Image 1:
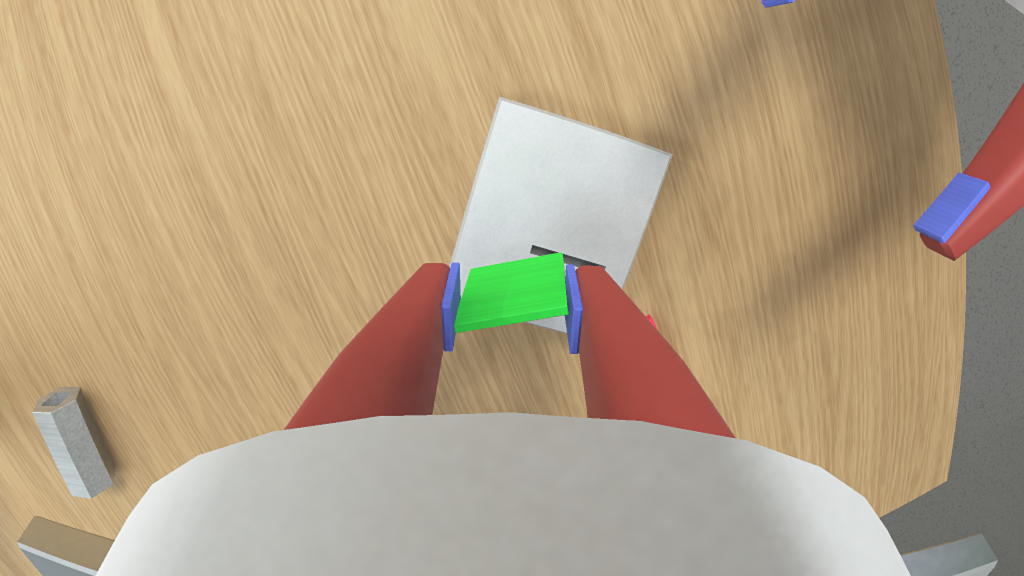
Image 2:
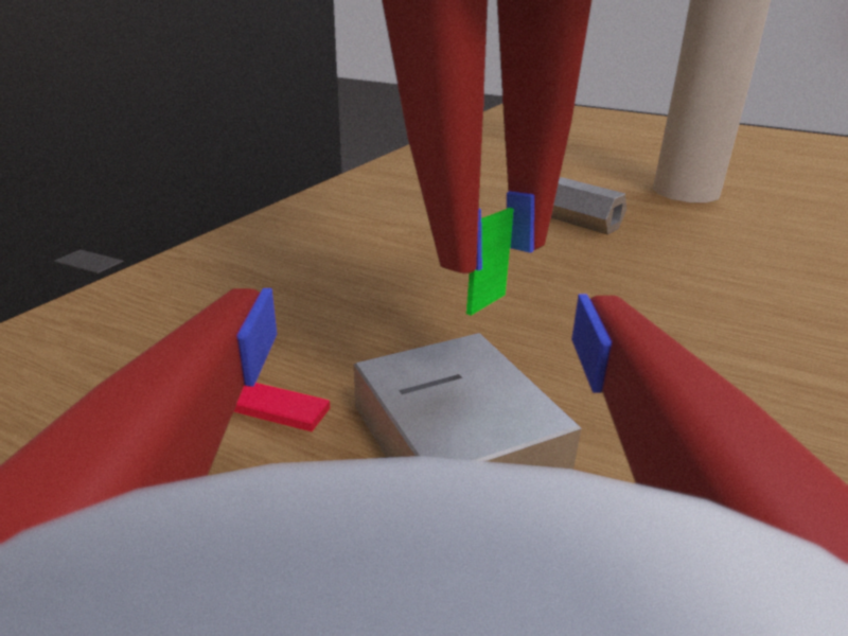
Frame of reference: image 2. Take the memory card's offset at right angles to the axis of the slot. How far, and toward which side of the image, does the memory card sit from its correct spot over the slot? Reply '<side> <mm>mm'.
right 17.9mm
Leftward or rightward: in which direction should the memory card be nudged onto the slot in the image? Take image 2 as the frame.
Leftward
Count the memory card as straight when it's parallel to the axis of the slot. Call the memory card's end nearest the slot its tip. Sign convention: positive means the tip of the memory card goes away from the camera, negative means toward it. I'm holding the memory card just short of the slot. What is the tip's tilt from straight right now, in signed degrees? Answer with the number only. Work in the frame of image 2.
-6
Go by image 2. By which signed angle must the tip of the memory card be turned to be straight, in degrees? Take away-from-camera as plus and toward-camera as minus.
+6°
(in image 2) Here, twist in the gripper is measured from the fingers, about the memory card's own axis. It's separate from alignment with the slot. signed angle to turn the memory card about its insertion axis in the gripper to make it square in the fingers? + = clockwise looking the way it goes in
+13°
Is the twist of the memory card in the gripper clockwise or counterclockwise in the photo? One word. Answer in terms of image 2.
counterclockwise
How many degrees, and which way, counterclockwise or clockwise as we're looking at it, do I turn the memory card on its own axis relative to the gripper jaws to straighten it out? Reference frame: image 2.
13 degrees clockwise
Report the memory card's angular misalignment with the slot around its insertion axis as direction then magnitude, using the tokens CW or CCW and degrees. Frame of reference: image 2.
CCW 29
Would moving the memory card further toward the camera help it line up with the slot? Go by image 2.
Yes
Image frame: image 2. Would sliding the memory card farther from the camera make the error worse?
Yes
